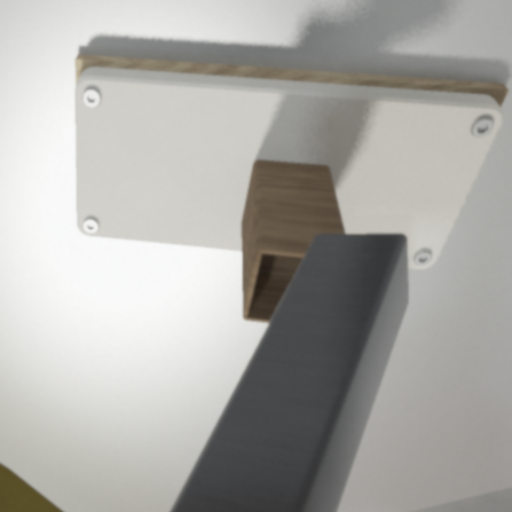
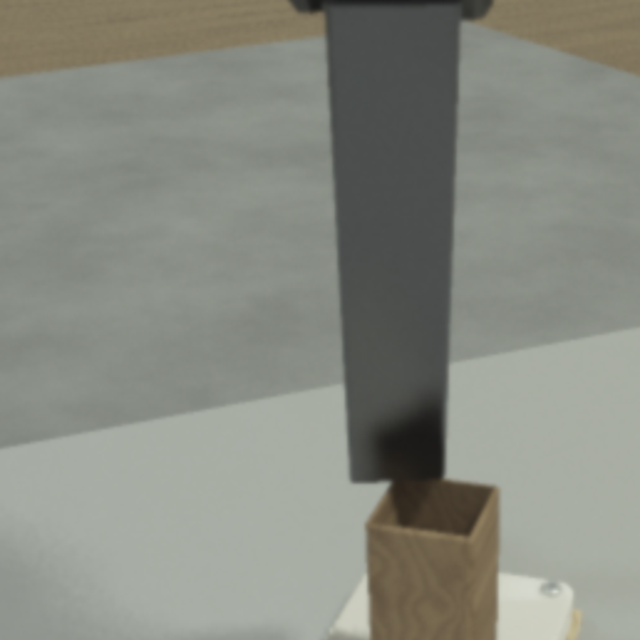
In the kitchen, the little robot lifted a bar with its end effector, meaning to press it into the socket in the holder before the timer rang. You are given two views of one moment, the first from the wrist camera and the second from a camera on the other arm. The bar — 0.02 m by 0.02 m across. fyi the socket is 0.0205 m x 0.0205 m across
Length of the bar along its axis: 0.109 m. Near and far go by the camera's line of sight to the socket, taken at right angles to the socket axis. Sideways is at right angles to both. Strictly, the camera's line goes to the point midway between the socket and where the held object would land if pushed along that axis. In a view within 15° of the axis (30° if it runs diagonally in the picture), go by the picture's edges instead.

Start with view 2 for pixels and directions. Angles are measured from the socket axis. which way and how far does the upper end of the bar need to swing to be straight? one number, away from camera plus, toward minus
+21.2°
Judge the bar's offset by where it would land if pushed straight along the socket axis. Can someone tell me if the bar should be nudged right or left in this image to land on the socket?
It should be nudged right.
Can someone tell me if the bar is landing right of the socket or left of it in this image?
It's landing left of it.
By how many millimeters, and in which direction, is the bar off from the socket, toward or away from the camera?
15.0 mm away from the camera
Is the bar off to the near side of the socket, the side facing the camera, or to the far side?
far
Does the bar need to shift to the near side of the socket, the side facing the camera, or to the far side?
near
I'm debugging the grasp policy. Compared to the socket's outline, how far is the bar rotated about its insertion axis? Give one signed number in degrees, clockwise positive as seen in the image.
-20.6°
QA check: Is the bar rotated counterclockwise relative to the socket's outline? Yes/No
Yes
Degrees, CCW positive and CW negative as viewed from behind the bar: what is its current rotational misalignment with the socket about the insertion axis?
20.6°
